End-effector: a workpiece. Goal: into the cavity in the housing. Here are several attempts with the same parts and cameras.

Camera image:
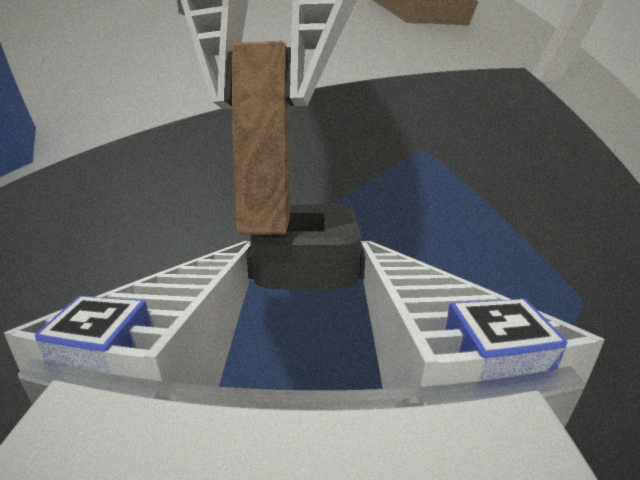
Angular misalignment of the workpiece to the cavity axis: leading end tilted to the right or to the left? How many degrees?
left, 0.8 degrees
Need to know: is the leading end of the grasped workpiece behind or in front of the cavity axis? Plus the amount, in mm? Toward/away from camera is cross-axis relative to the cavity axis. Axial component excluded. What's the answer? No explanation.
in front, 11.3 mm
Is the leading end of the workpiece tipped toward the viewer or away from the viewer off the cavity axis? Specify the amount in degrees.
toward, 2.9 degrees

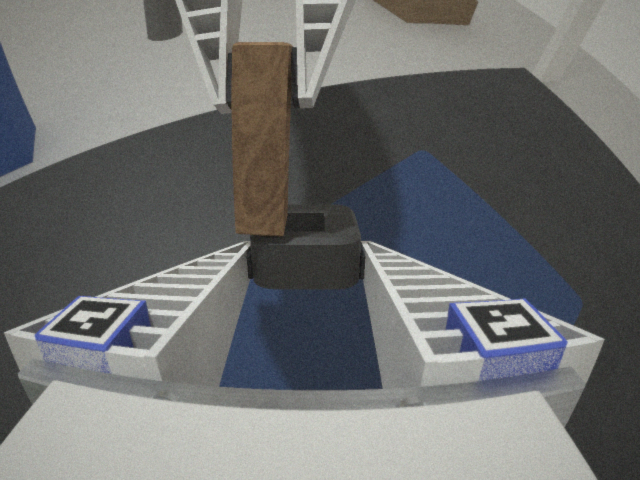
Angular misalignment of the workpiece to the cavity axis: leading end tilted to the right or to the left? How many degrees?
left, 2.5 degrees
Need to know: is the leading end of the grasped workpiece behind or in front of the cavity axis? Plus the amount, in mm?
in front, 9.1 mm
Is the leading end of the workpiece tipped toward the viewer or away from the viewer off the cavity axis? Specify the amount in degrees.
away, 7.6 degrees

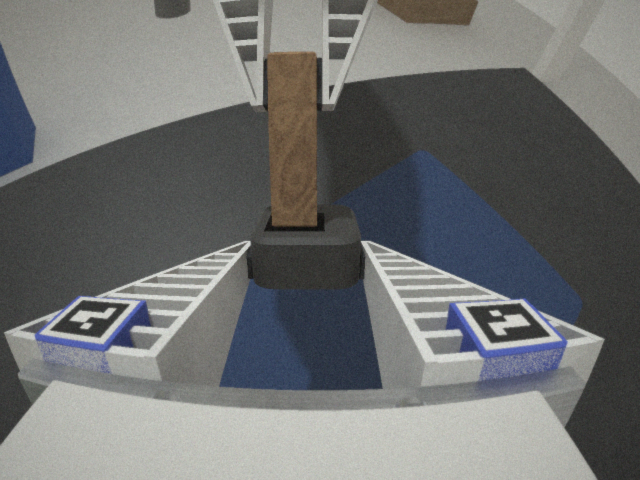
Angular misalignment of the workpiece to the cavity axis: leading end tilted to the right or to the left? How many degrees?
0.0 degrees
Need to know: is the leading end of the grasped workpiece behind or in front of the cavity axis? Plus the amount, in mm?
0.0 mm
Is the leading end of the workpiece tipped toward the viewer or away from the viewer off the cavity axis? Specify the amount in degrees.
0.0 degrees

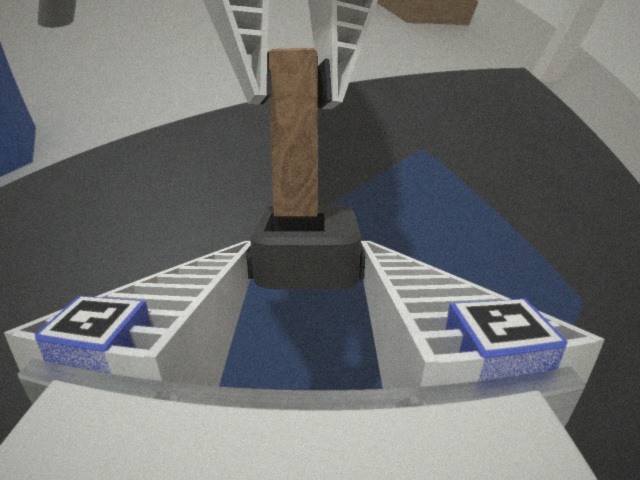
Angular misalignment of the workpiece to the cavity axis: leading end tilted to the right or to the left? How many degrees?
right, 0.2 degrees
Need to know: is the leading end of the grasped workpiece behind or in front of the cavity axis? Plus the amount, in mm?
behind, 4.9 mm
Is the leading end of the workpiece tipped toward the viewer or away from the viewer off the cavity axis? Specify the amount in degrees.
away, 1.4 degrees

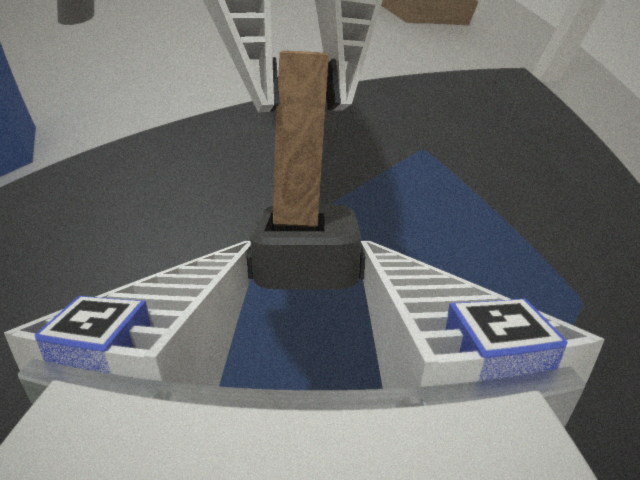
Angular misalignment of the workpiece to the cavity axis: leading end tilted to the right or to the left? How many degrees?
left, 3.6 degrees
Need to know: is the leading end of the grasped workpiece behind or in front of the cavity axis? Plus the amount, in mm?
behind, 0.2 mm

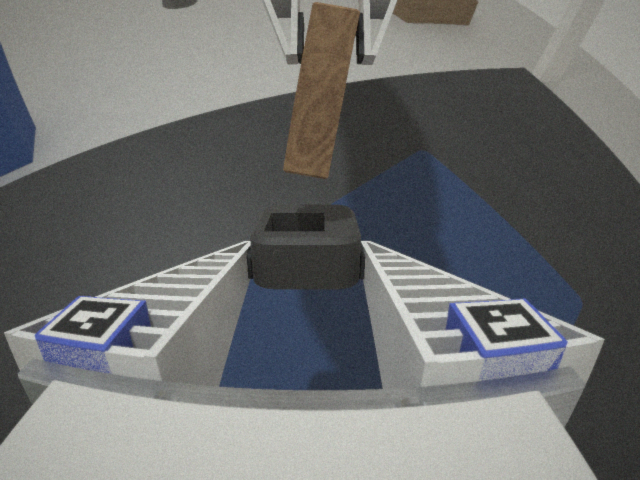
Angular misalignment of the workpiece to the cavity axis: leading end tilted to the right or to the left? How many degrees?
left, 10.1 degrees
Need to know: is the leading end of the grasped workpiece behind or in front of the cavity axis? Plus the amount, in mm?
behind, 2.9 mm
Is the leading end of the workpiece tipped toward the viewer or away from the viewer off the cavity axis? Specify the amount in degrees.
away, 1.3 degrees

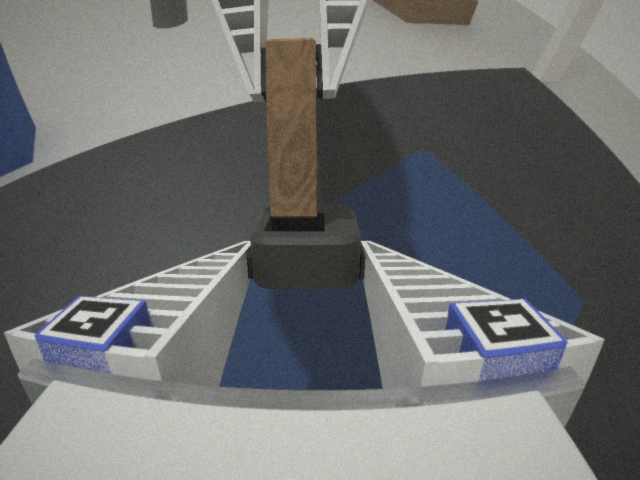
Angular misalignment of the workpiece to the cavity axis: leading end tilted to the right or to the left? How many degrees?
right, 0.3 degrees
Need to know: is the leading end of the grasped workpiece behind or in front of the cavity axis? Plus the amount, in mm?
in front, 2.0 mm
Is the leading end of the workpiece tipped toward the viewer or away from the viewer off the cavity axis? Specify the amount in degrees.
0.0 degrees

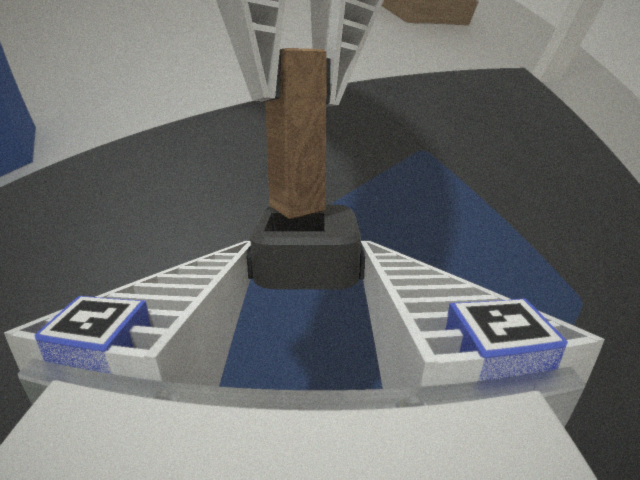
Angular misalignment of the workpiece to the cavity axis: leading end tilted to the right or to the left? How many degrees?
right, 0.1 degrees
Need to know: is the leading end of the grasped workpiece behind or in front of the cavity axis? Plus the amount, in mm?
behind, 6.2 mm
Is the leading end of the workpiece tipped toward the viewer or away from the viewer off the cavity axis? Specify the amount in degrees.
away, 4.6 degrees
